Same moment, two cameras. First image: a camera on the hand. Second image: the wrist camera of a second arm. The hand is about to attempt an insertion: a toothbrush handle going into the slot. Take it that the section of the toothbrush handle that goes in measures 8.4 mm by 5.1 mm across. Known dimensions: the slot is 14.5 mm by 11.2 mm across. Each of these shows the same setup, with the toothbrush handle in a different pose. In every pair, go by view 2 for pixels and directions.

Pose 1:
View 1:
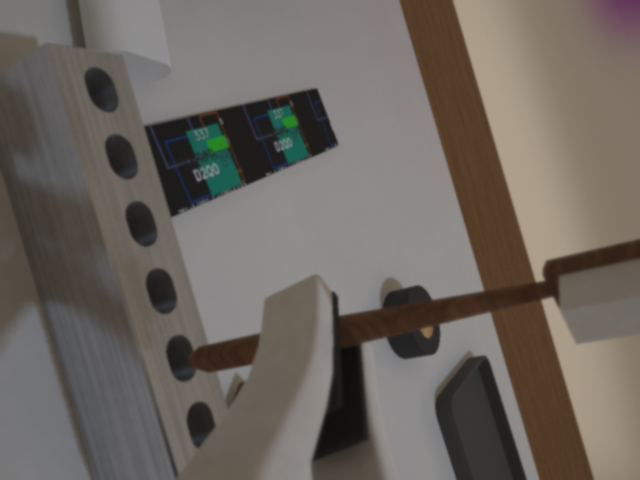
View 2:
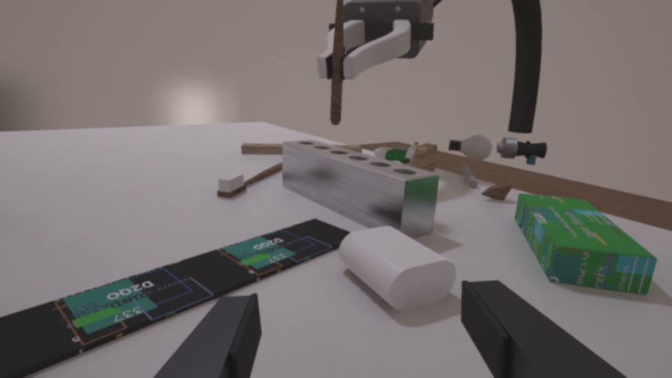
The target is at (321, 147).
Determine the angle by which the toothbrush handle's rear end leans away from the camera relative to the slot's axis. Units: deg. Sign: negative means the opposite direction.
0
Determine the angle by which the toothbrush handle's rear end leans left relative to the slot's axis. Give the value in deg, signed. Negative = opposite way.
0
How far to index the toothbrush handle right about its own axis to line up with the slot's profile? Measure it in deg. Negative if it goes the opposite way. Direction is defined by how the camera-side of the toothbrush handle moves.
-33
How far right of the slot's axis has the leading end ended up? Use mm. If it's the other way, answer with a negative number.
+9.5
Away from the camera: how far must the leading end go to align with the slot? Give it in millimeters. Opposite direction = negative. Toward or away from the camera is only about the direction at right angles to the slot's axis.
-6.8

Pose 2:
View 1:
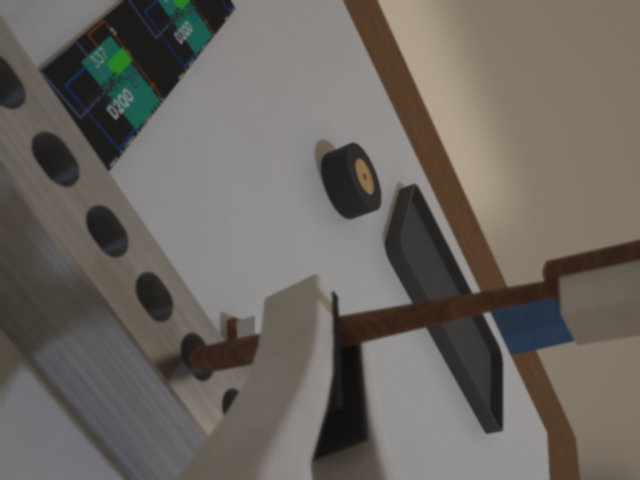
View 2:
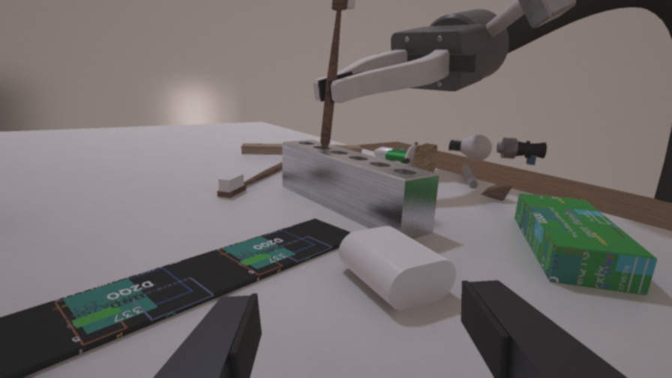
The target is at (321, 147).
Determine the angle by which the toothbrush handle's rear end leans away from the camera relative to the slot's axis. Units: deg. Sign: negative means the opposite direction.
+3
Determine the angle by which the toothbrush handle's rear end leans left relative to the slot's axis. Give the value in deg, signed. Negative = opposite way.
-4
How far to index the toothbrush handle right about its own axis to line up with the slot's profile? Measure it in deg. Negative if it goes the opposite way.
-12
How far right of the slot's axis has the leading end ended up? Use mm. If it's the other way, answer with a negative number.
+2.0
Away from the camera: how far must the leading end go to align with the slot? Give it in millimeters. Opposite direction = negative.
-1.2

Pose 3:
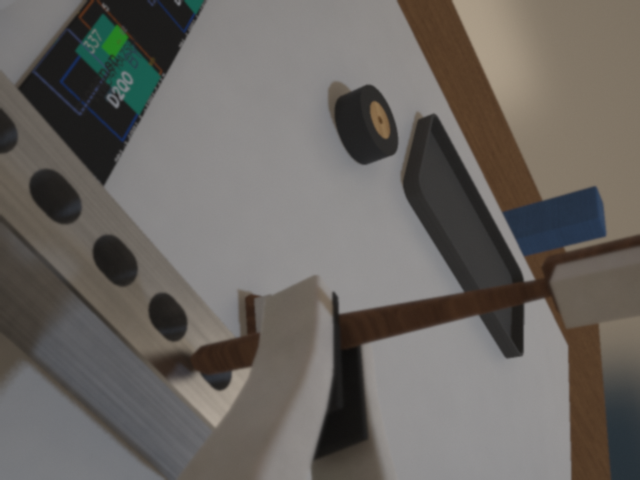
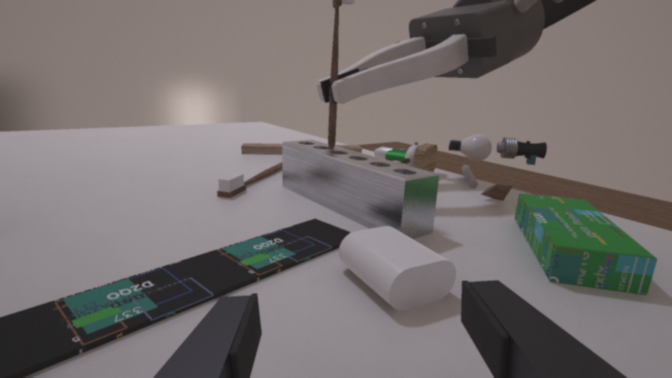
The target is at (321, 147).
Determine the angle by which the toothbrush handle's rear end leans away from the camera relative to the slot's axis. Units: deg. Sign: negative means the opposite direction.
0
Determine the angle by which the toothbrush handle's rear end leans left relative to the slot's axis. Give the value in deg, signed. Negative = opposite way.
0
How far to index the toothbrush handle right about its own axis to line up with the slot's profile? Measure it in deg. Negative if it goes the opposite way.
+24
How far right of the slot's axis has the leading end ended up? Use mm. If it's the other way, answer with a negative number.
+7.0
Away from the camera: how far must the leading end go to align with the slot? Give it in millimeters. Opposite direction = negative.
+3.3
